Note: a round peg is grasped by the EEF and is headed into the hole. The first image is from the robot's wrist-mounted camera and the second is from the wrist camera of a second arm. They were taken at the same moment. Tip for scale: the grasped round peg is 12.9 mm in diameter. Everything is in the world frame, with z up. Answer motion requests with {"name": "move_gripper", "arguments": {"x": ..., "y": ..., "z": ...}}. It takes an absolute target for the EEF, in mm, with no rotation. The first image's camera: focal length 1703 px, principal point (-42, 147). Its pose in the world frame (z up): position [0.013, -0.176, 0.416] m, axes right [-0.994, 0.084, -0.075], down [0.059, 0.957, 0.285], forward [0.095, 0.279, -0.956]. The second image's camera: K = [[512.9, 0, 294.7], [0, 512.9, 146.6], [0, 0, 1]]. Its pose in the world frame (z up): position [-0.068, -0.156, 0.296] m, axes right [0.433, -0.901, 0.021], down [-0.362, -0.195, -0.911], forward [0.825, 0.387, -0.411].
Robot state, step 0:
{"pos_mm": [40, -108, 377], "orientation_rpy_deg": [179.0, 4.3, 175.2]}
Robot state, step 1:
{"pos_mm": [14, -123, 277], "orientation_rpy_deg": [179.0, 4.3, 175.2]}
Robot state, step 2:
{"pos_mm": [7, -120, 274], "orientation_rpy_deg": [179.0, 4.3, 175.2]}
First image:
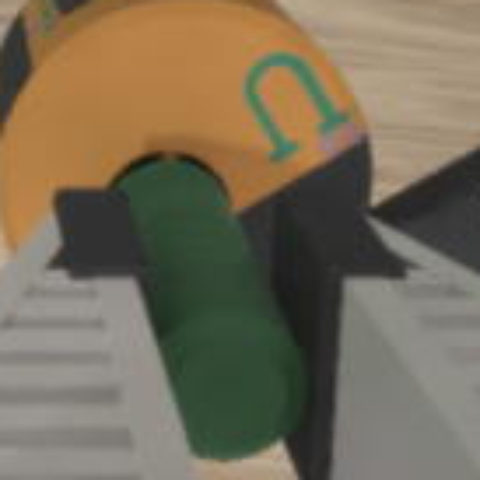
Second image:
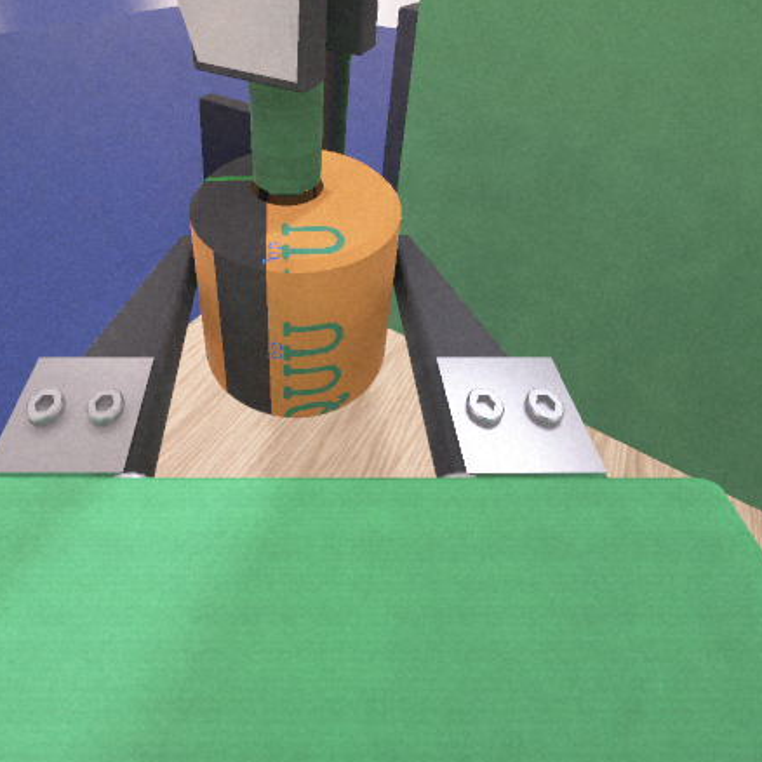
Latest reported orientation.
[179.0, 4.3, 175.2]

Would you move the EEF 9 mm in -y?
{"name": "move_gripper", "arguments": {"x": 7, "y": -129, "z": 274}}

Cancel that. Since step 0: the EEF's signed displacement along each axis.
[-33, -12, -103]

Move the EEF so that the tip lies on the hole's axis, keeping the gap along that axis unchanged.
{"name": "move_gripper", "arguments": {"x": 7, "y": -120, "z": 274}}
